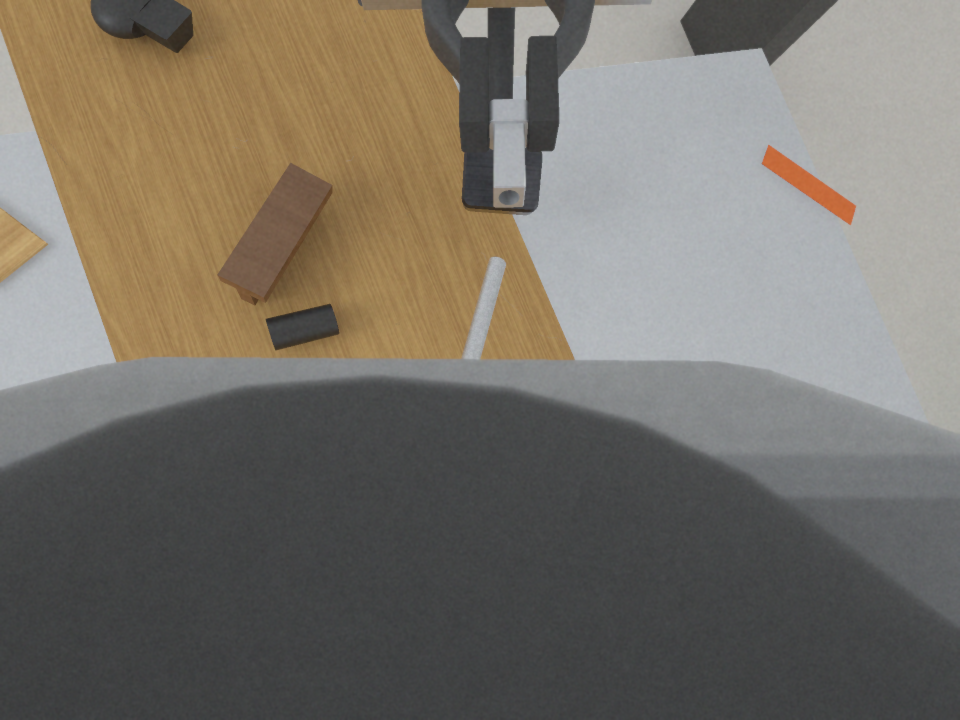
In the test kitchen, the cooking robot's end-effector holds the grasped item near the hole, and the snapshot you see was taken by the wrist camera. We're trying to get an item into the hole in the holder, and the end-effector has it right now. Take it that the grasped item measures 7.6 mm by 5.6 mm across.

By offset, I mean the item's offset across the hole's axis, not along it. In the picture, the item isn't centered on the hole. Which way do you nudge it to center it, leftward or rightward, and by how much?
Rightward, 3.8 mm
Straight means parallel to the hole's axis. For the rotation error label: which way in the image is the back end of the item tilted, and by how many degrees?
Left, 14.6°
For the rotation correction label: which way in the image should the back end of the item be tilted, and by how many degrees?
Right, 14.6°
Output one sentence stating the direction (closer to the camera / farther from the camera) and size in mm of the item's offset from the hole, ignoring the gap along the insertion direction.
The item is 3.8 mm farther from the camera.
